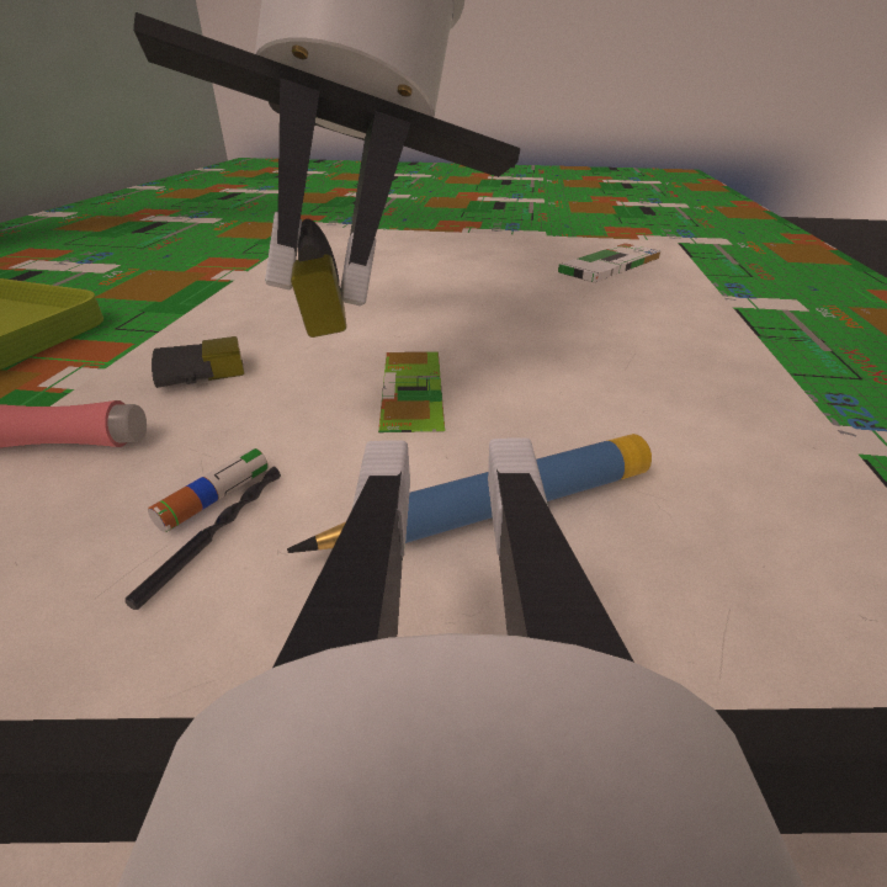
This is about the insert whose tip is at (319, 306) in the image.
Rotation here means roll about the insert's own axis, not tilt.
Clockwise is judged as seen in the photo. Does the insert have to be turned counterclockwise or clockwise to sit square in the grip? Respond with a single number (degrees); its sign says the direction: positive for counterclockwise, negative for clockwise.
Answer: -25
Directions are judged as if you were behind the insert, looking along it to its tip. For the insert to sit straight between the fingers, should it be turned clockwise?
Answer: No
